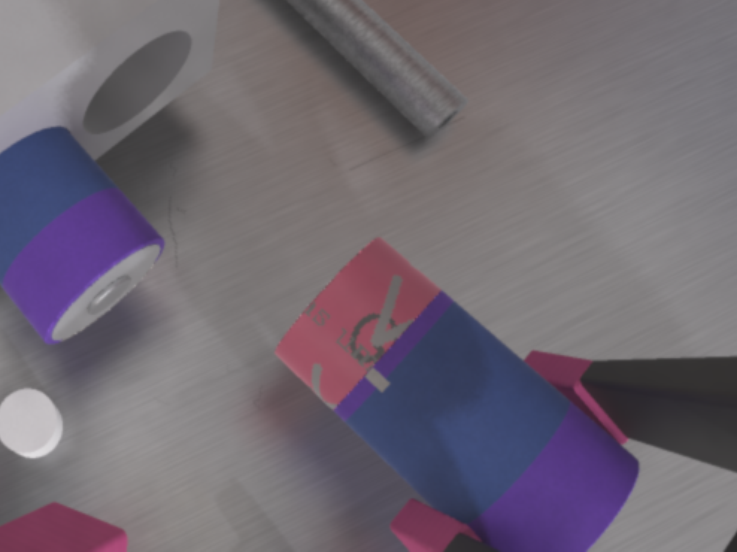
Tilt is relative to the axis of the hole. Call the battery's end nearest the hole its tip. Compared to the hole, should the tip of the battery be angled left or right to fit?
Right.
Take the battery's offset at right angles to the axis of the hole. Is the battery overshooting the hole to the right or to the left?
left
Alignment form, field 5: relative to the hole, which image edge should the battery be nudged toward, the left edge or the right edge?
Right edge
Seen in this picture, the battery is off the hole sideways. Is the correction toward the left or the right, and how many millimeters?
Toward the right, 1.6 mm
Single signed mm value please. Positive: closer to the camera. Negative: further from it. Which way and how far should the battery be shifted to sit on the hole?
-2.0
